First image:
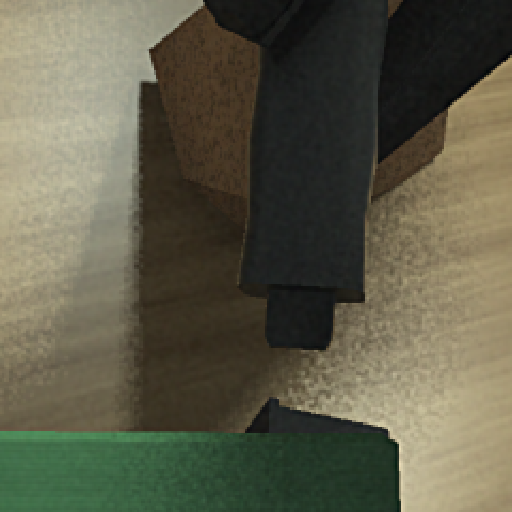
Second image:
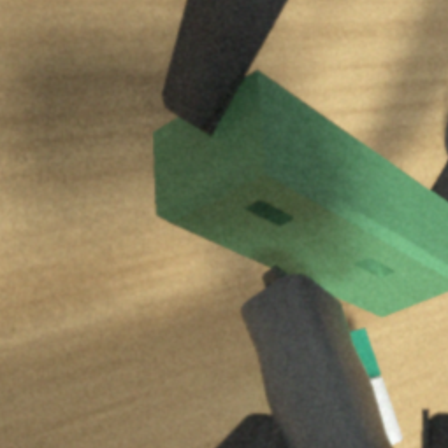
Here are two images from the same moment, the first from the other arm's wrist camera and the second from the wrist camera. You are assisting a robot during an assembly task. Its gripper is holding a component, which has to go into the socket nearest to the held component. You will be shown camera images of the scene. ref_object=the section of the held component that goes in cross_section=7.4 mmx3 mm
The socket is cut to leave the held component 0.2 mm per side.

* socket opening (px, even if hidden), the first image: x=296, y=452
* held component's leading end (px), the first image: x=297, y=347
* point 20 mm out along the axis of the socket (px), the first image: x=294, y=282
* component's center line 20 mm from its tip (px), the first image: x=312, y=162
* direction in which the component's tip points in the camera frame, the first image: [-0.08, 1.00, 0.05]
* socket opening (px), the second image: x=270, y=213
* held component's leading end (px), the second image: x=282, y=279
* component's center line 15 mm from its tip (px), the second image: x=309, y=360
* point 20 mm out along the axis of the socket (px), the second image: x=280, y=336
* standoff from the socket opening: 12 mm
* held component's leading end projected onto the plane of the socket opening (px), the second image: x=276, y=209
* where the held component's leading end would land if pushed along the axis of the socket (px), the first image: x=299, y=448
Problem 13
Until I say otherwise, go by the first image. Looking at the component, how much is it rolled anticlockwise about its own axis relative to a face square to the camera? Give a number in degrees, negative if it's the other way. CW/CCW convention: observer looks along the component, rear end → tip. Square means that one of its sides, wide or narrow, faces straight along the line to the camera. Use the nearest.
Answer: -6
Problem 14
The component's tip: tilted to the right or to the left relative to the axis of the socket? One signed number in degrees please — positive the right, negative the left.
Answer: -5
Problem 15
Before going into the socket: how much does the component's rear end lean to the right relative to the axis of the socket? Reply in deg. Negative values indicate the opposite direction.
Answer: 5
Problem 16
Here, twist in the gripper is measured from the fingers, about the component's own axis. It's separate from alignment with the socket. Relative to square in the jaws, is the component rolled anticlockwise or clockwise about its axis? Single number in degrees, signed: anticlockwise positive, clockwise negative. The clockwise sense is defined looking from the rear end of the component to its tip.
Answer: 28
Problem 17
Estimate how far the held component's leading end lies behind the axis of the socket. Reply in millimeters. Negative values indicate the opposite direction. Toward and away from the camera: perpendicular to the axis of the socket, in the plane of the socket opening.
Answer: -1
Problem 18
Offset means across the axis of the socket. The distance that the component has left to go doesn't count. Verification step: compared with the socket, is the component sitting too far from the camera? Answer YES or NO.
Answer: NO
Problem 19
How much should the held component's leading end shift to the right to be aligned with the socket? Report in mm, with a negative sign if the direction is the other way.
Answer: 0
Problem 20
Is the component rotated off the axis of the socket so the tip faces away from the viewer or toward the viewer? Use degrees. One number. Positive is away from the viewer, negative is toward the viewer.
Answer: 17
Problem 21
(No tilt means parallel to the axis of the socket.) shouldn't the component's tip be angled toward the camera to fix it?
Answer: yes
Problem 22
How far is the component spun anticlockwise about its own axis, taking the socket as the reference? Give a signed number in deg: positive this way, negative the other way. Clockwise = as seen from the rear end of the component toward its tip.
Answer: -8
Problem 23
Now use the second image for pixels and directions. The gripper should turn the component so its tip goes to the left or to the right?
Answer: So the tip goes to the right.
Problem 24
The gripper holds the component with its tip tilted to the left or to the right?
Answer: The tip is tilted to the left.
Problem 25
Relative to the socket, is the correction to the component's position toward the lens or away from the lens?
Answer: Away from the lens
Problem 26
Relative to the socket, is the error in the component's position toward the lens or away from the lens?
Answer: Toward the lens
